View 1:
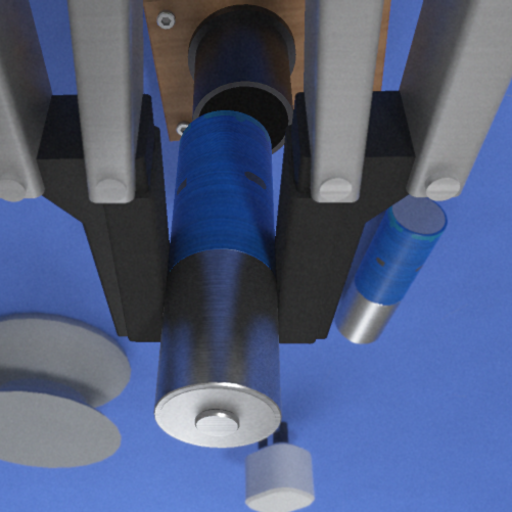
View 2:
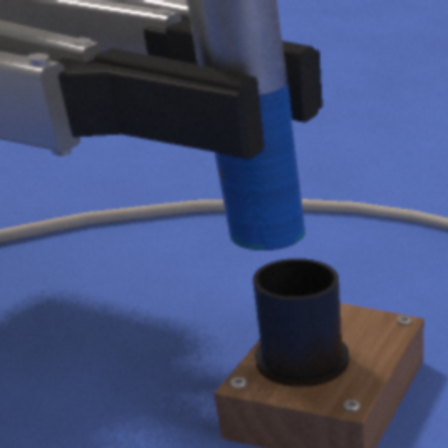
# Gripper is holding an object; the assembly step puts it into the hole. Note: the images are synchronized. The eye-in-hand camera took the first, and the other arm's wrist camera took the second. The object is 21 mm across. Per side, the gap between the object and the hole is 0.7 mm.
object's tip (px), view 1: [225, 147]
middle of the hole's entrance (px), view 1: [242, 124]
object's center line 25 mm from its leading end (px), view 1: [222, 225]
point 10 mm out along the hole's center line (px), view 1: [243, 151]
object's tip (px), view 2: [268, 234]
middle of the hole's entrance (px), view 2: [296, 278]
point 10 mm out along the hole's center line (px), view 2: [293, 247]
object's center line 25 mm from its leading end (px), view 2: [254, 147]
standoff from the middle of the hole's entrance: 14.6 mm
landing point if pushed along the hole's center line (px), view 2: [272, 280]
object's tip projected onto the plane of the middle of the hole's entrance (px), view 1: [225, 107]
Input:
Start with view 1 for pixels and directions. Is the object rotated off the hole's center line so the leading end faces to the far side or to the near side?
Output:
far side
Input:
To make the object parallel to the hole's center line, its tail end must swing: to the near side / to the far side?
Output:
far side
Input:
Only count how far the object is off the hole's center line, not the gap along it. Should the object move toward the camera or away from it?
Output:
away
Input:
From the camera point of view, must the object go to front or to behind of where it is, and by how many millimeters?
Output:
To behind, 5.3 mm
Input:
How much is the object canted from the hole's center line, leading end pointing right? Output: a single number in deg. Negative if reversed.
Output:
1
